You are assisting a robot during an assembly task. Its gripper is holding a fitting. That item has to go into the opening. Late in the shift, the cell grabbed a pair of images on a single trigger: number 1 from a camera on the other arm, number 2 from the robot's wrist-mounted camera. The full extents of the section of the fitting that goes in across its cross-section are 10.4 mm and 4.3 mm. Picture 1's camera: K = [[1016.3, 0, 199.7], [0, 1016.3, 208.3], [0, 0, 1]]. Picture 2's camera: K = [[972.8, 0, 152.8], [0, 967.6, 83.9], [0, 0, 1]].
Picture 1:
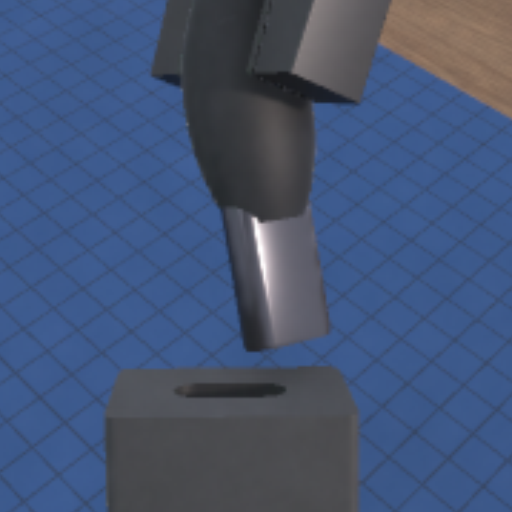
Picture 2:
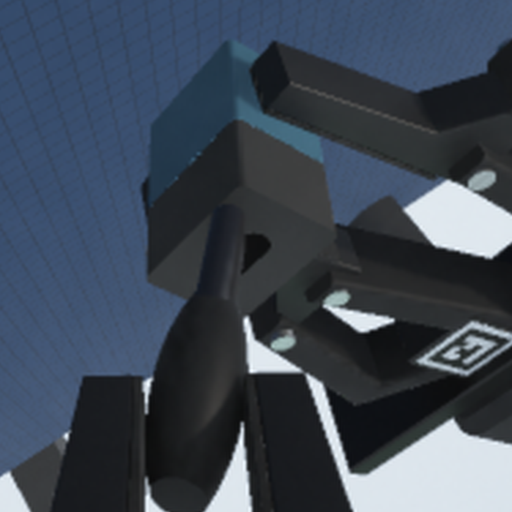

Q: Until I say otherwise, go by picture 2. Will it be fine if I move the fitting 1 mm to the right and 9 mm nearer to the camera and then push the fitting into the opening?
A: No. That move goes the wrong way. Tilt the fitting's back end 10.9° to the right and 2.3° nearer to the camera, pivoting on its leading end. Turn it 35.9° clockwise, as seen from its back end. Move the fitting 1 mm to the right and 9 mm further from the camera. Then slide it straight in.

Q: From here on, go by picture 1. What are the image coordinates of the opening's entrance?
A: (230, 390)

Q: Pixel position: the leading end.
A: (288, 341)

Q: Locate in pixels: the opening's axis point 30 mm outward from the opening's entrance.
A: (226, 73)

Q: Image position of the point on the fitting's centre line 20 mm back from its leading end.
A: (256, 147)

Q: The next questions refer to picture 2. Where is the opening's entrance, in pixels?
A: (239, 258)

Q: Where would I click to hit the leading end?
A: (229, 230)

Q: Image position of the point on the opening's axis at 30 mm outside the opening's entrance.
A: (254, 460)

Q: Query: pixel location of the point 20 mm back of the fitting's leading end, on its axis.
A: (204, 363)

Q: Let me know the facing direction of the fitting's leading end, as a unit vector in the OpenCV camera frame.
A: [0.20, -0.64, 0.74]

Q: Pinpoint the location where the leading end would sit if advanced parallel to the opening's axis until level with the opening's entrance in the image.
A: (228, 212)

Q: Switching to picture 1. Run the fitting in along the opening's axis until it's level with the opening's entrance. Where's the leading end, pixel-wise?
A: (289, 371)
